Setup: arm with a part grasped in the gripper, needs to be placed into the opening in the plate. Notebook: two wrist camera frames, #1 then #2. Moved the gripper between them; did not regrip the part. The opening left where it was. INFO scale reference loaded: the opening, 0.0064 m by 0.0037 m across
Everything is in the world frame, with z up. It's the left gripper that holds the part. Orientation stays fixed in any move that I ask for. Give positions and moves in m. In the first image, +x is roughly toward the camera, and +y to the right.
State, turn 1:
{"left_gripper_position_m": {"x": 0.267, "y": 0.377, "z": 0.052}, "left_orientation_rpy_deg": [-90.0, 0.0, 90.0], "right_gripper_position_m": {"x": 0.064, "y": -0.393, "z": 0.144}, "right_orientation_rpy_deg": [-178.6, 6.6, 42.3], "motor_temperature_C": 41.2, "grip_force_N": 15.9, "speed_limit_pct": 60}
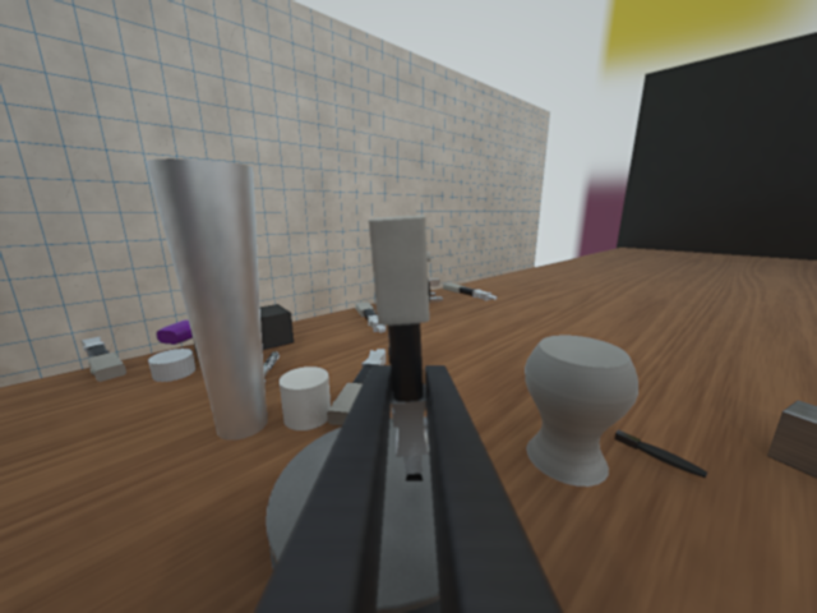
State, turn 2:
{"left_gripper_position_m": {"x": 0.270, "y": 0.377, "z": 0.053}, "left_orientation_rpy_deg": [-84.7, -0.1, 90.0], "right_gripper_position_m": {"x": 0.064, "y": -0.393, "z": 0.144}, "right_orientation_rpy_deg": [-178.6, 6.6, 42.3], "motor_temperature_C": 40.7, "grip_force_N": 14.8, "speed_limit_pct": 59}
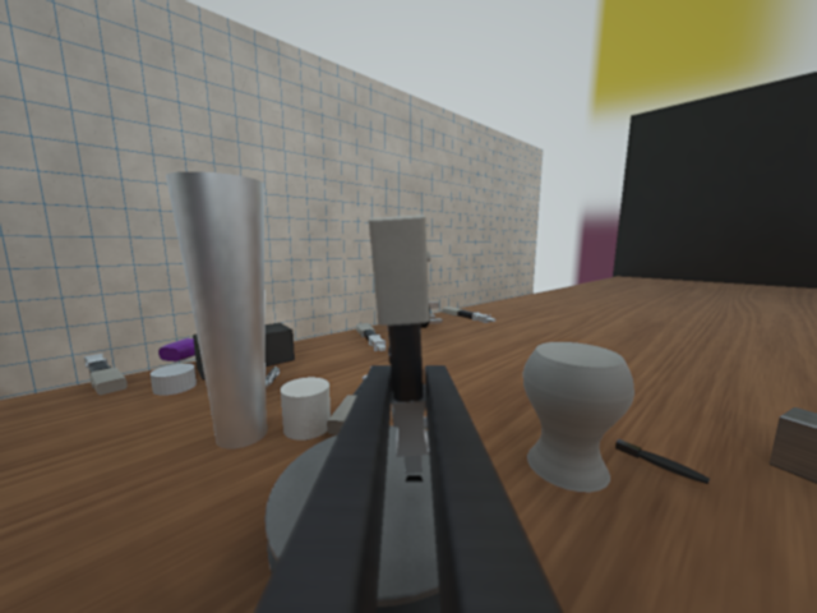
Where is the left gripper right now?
{"x": 0.270, "y": 0.377, "z": 0.053}
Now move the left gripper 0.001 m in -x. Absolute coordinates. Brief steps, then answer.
Now at {"x": 0.270, "y": 0.377, "z": 0.053}
Move by {"x": -0.001, "y": 0.000, "z": 0.000}
x: 0.270 - 0.001 = 0.269
y: 0.377 + 0.000 = 0.377
z: 0.053 + 0.000 = 0.053
Answer: {"x": 0.269, "y": 0.377, "z": 0.053}
